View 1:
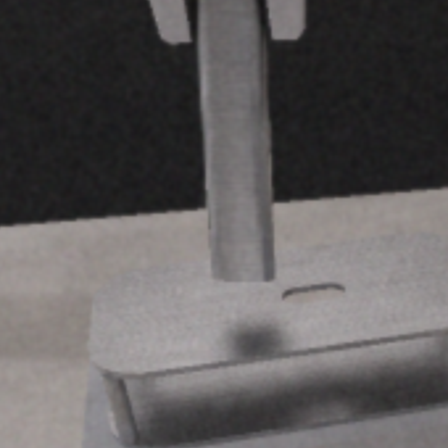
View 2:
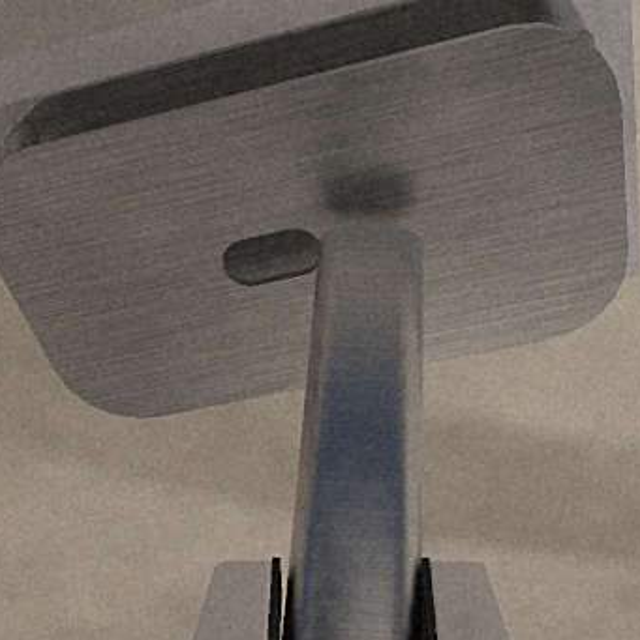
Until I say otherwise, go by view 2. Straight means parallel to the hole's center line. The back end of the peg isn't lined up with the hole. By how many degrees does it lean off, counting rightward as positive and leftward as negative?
-3.0°
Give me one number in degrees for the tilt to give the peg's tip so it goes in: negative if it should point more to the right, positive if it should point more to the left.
+3.0°
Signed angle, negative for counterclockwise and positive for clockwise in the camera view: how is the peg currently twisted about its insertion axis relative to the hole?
14.1°
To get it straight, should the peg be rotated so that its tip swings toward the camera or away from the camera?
Away from the camera
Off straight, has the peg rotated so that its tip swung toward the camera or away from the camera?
Toward the camera
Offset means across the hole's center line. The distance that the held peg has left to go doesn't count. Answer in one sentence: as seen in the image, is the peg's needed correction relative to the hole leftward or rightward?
Its needed correction is leftward.
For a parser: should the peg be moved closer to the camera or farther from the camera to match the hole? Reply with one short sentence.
It should be moved farther from the camera.
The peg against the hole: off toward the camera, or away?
toward the camera
